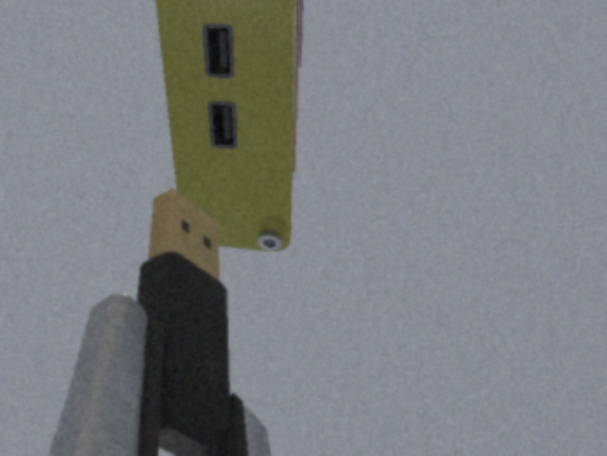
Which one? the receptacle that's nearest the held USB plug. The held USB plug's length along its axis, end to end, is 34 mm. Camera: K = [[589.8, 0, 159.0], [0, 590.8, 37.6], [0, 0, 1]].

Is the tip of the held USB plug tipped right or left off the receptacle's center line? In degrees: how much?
10° left

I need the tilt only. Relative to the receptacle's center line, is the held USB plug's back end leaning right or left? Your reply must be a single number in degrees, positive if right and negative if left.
10

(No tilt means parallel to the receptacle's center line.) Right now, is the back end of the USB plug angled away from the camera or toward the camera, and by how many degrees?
Away from the camera, 6 degrees

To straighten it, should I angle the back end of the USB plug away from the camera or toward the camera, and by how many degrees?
Toward the camera, 6 degrees

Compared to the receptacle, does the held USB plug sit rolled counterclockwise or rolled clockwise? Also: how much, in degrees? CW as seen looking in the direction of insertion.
36° counterclockwise

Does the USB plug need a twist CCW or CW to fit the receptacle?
It needs a 36° twist CW.

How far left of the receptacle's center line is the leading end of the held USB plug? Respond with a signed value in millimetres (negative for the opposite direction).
-1.3

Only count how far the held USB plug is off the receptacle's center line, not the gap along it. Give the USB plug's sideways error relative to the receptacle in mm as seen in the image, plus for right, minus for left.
+1.3 mm

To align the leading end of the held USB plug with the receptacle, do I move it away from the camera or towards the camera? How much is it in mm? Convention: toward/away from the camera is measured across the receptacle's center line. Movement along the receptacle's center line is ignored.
4.3 mm towards

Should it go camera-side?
Yes.
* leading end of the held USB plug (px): (186, 209)
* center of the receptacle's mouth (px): (218, 51)
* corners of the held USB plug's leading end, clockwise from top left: (152, 197), (173, 186), (219, 222), (199, 231)
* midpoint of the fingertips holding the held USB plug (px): (181, 367)
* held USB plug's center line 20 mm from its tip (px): (182, 328)
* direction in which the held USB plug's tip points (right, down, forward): [0.07, -0.61, 0.79]
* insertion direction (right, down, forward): [0.22, -0.49, 0.84]
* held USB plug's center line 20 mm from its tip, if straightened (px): (161, 315)
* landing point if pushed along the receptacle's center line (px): (220, 68)
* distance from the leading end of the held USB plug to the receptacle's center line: 4.5 mm
